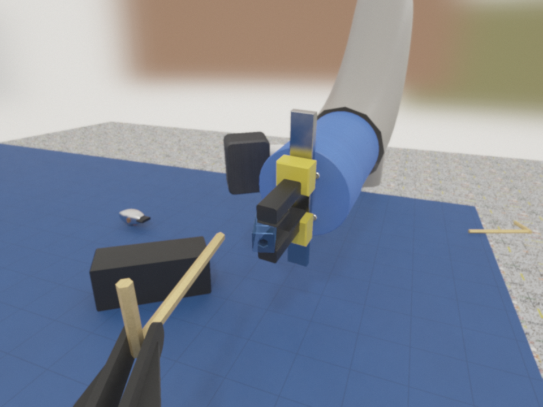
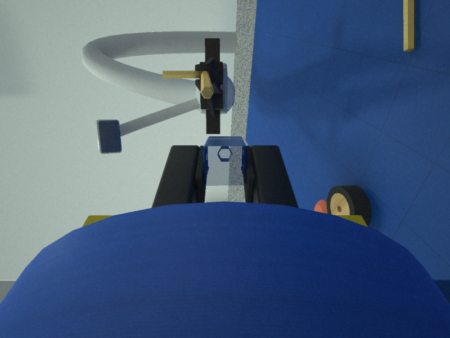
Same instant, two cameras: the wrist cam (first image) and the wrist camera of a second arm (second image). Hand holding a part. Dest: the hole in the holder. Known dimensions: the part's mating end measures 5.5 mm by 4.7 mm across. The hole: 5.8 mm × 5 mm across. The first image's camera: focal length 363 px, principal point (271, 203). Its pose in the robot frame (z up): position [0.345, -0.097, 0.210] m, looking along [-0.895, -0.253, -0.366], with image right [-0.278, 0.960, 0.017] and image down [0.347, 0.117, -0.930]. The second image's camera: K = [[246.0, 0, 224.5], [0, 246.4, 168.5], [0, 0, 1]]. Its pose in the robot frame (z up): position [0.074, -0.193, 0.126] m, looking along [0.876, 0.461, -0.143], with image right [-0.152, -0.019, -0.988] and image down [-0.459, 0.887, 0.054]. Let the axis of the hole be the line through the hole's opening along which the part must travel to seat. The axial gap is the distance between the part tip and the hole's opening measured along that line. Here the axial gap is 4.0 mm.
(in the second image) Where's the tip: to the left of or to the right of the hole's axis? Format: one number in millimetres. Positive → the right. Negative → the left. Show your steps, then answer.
Tip at (207, 92), hole at (224, 152)
Gap along the axis ≈ 4.0 mm
Pushed straight in, it lands at (206, 92)
Its miss has a component of 17.6 px to the left
Scale that way ≈ 2.51 px/mm
Offset = 17.6 / 2.51 = 7.0 mm
So: -7.0
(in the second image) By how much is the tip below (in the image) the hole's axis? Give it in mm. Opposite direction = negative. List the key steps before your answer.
Tip at (207, 92), hole at (224, 152)
Gap along the axis ≈ 4.0 mm
Pushed straight in, it lands at (206, 92)
Its miss has a component of 59.9 px toward the top of the picture
Scale that way ≈ 2.55 px/mm
Offset = 59.9 / 2.55 = 23.5 mm
So: -23.5
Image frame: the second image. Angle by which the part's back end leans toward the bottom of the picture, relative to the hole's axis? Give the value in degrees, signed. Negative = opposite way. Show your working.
Tip at (207, 92)
50 mm back along its center line: (205, 79)
If it were straight, that would be at (213, 95)
The difference has a component of 16.3 px toward the top of the picture
At about 1.78 px/mm, that's 16.3 / 1.78 = 9.2 mm
Its back end leans asin(9.2 / 50) = 11° that way, so its tip points toward the bottom of the picture
So: -11
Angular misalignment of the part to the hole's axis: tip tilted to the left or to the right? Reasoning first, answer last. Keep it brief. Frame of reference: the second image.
Tip at (207, 92)
50 mm back along its center line: (205, 79)
If it were straight, that would be at (213, 95)
The difference has a component of 7.1 px to the left
At about 1.69 px/mm, that's 7.1 / 1.69 = 4.2 mm
Its back end leans asin(4.2 / 50) = 5° that way, so its tip points to the right
So: Right
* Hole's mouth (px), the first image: (263, 243)
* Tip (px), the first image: (221, 236)
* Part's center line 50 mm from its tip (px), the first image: (179, 291)
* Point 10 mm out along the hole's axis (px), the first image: (261, 253)
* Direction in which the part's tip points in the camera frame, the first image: [0.25, -0.41, 0.88]
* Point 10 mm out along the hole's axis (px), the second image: (224, 147)
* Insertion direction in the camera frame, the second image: [0.00, 0.26, -0.97]
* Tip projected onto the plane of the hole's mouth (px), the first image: (222, 232)
